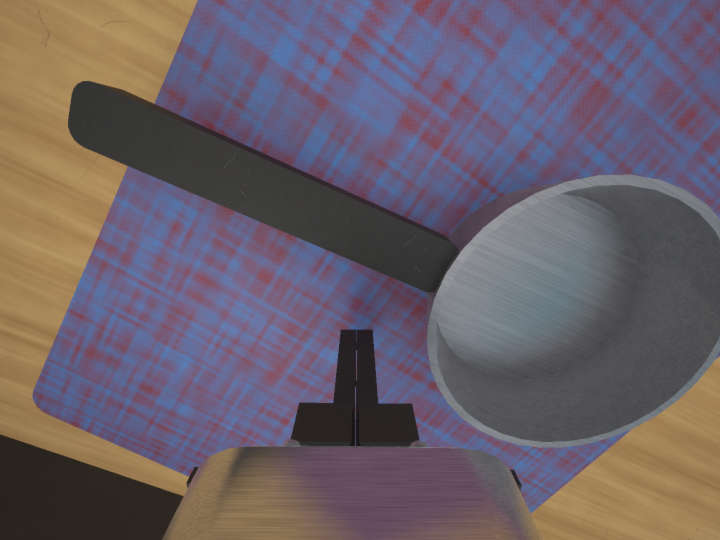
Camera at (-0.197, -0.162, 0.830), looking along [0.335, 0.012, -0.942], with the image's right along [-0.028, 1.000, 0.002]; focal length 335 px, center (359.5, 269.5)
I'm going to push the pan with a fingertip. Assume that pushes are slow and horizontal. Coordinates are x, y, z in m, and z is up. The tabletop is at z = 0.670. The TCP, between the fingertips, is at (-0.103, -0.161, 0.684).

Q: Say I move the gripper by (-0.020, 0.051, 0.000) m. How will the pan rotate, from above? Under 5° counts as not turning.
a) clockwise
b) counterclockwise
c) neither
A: c
